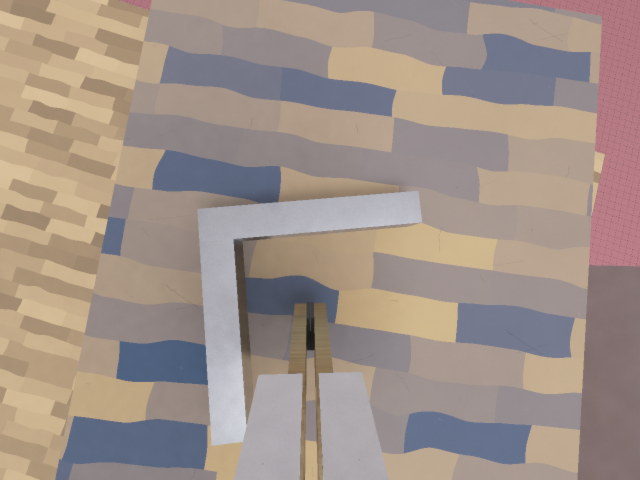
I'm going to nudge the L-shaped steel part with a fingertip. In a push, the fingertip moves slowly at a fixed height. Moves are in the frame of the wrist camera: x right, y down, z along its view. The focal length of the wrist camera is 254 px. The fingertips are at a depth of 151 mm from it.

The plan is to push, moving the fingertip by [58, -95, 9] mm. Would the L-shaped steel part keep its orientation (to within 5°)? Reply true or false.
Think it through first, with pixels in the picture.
The push goes from [310, 317] to [402, 163].
In the picture, it goes mostly up.
The center of mass is at [274, 270].
The push's line passes right of the center of mass.
Pushing up, right of the center of mass, turns it counterclockwise.
Answer: false
